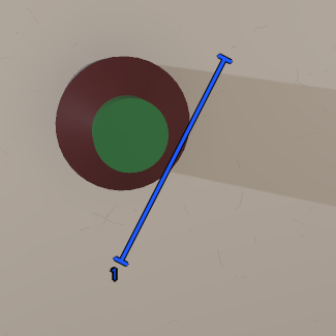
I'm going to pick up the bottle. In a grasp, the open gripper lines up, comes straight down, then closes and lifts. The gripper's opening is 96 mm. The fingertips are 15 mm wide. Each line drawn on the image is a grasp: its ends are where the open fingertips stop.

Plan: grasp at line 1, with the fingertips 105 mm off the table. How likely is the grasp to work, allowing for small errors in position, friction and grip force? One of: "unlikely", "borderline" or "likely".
unlikely
